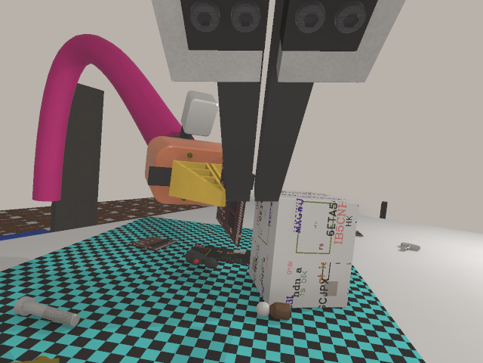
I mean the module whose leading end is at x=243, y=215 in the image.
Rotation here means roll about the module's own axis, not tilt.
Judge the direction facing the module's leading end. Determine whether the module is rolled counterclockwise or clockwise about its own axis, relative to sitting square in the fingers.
Counterclockwise
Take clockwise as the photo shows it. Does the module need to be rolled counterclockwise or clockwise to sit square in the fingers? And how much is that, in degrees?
4° clockwise
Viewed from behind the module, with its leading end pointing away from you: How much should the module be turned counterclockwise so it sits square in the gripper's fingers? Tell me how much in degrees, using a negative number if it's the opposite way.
4
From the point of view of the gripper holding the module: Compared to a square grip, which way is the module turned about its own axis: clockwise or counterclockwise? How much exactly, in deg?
4° clockwise
